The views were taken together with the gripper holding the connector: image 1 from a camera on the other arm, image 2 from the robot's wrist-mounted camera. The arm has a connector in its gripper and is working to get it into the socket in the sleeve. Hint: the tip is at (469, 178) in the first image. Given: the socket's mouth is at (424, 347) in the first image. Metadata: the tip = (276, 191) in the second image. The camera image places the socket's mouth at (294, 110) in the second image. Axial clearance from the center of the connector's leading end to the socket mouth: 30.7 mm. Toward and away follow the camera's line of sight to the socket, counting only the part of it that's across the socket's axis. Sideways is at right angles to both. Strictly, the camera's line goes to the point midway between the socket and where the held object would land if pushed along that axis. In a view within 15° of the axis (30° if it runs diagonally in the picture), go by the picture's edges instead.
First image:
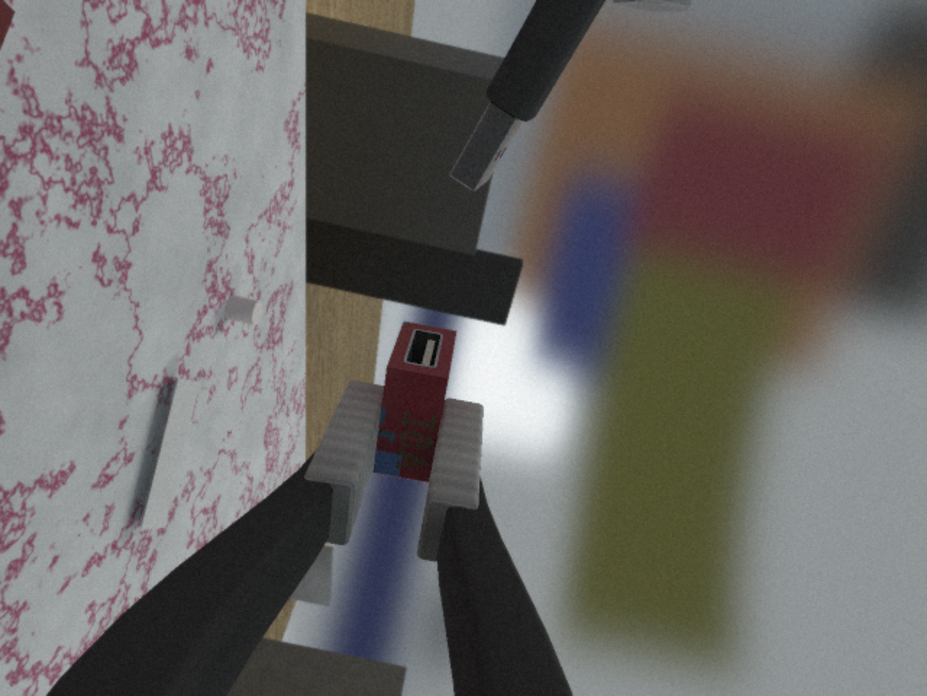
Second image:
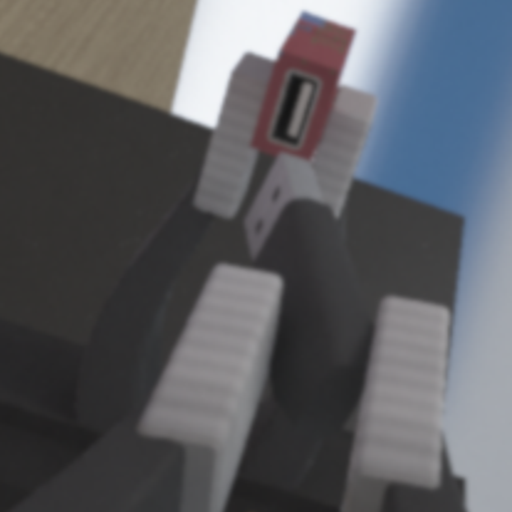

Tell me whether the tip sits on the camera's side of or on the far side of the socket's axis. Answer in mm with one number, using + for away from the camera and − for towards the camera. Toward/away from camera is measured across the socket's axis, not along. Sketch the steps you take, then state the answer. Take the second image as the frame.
The second image: tip at (276, 191), socket at (294, 110)
The first image: tip at (469, 178), socket at (424, 347)
Let g be the gap along the axis, d the offset away from the second image's camera, and s the offset to the right in the second image
s ≈ 2.5 mm
In the second image it looks 11.0 mm out along the axis: 0.4 g + 0.91 d - 0.02 s = 11.0
In the first image it looks 27.5 mm out along the axis: 0.88 g - 0.47 d - 0.07 s = 27.5
Solving: g = 30.7 mm, d = -1.4 mm
Answer: -1.4

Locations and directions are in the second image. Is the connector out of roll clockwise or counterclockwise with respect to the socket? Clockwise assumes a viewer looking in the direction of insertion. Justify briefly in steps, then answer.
Across its tip, its midline runs from (261, 186) to (291, 196)
Matched to the socket, that would run from (260, 189) to (292, 194)
So it's rolled about 9° clockwise
Answer: Clockwise

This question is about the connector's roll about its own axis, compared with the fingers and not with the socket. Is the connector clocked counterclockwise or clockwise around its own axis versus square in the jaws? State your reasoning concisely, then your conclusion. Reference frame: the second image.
Across its tip, its midline runs from (261, 186) to (291, 196)
Square in the fingers, that would run from (260, 191) to (293, 191)
So it's rolled about 19° clockwise
Answer: Clockwise

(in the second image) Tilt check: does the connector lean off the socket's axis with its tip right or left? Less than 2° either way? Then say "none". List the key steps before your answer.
Tip at (276, 191)
30 mm back along its center line: (316, 337)
If it were straight, that would be at (224, 313)
The difference has a component of 94.3 px right
At about 9.09 px/mm, that's 94.3 / 9.09 = 10.4 mm
Its back end leans asin(10.4 / 30) = 20° that way, so its tip points left
Answer: Left
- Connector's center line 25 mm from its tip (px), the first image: (560, 21)
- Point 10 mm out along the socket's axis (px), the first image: (432, 297)
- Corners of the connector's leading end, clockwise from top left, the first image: (448, 175), (465, 166), (487, 181), (473, 192)
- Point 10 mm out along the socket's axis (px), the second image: (283, 133)
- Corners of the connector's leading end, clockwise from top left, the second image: (280, 150), (310, 160), (273, 230), (243, 221)
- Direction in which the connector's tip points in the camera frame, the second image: [-0.26, -0.55, 0.79]
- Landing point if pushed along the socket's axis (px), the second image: (312, 109)
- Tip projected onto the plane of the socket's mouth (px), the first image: (439, 347)

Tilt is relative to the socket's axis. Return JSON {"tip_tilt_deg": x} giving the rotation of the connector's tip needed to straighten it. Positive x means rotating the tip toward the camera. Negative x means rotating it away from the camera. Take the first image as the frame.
{"tip_tilt_deg": 2}

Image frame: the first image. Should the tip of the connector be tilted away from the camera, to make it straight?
No
